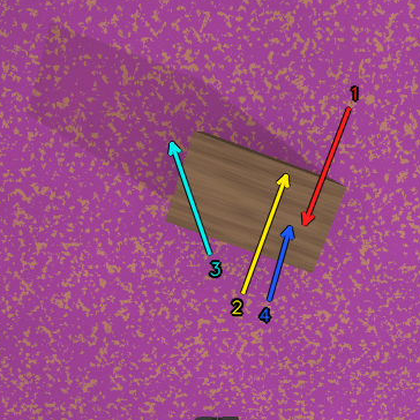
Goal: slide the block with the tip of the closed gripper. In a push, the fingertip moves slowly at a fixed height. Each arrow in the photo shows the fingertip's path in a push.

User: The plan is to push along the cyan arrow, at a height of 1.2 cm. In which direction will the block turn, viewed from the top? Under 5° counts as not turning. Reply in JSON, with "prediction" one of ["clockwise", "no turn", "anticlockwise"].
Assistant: {"prediction": "clockwise"}
